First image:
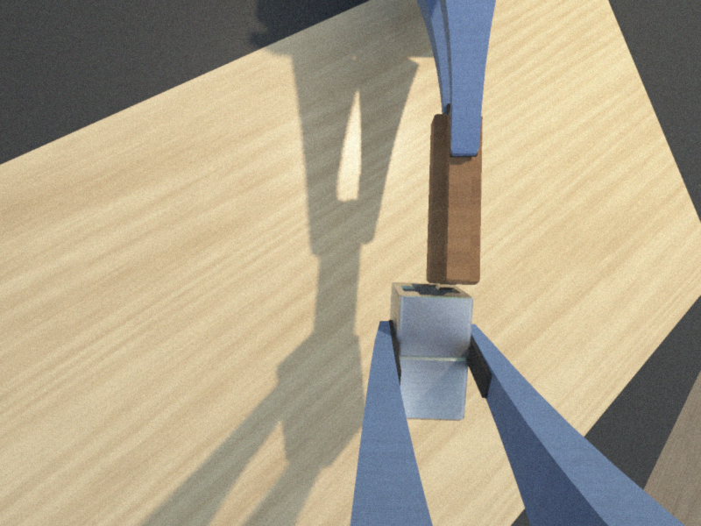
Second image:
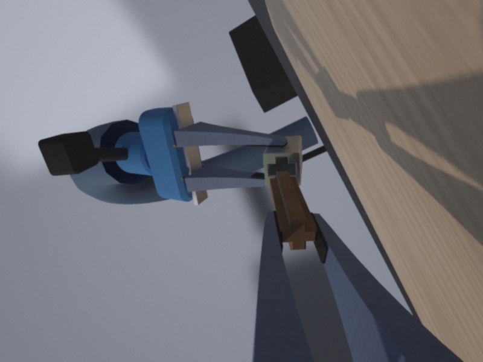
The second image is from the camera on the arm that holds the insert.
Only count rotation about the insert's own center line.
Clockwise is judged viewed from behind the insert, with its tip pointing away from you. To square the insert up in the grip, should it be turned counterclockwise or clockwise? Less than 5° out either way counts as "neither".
clockwise
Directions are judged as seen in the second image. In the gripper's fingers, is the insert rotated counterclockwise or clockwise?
counterclockwise
